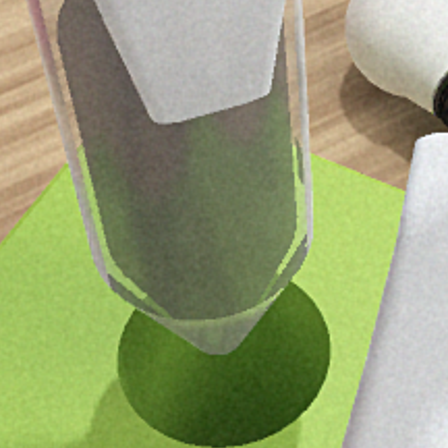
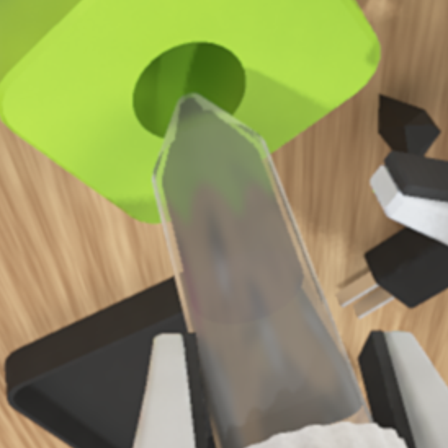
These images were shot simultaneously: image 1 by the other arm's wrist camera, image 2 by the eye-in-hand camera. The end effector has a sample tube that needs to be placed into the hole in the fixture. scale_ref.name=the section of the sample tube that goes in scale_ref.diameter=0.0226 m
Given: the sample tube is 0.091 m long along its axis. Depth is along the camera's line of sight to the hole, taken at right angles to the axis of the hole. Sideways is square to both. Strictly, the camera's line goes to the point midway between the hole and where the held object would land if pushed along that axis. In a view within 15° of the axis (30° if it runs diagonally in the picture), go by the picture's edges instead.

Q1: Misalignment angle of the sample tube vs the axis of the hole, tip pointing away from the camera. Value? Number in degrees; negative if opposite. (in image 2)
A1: 0.0

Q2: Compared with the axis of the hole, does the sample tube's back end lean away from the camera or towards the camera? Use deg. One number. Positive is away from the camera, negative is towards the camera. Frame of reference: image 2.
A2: 0.0
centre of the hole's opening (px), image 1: (224, 351)
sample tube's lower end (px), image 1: (218, 333)
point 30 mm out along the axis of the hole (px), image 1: (199, 190)
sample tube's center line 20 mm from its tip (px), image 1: (202, 227)
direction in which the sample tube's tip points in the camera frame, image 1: [0.01, 0.61, 0.79]
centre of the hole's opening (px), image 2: (189, 94)
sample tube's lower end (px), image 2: (189, 105)
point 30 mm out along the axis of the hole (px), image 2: (220, 193)
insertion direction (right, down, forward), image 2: [-0.12, -0.82, 0.57]
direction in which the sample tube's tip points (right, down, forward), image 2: [-0.13, -0.82, 0.56]
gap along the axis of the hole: 3.3 mm
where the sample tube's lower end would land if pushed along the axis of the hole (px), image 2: (186, 95)
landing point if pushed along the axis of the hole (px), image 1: (220, 348)
